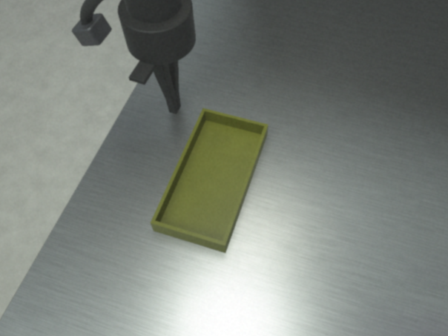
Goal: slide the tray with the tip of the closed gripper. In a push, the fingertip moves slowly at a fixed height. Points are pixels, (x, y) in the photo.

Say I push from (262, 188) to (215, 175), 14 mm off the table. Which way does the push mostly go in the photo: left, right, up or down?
left

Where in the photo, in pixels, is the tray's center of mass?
(213, 177)

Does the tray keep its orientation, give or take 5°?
Yes
